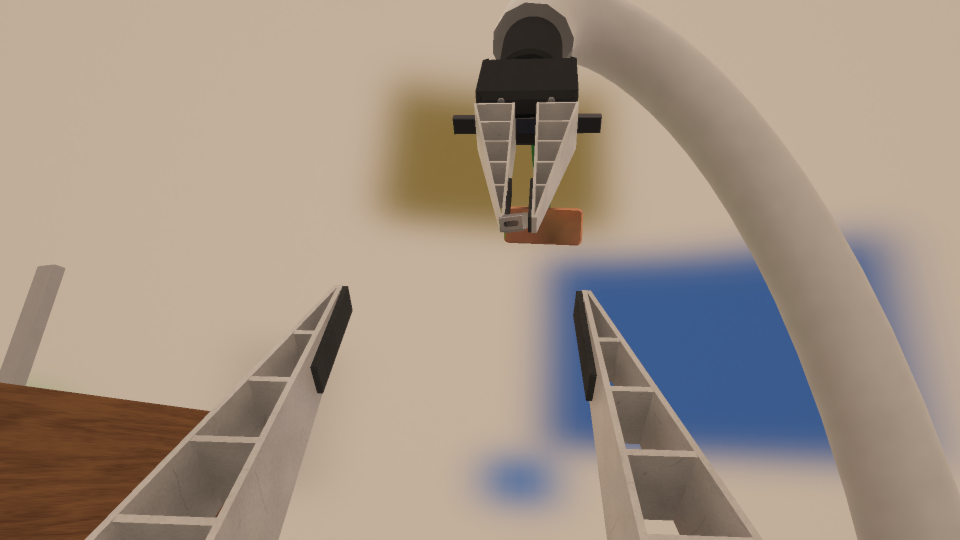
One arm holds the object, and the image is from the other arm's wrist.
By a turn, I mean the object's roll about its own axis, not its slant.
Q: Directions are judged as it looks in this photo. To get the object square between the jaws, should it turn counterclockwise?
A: no
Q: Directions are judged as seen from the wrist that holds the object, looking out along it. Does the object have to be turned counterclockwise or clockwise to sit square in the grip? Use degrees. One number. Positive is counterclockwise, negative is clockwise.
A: 7
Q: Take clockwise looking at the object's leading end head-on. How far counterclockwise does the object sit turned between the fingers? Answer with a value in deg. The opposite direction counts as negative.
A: 7
